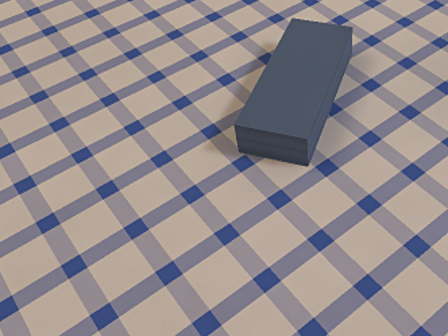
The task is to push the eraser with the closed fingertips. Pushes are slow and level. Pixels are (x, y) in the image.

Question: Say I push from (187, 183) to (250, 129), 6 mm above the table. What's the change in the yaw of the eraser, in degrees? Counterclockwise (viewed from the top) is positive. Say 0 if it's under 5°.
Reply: 0
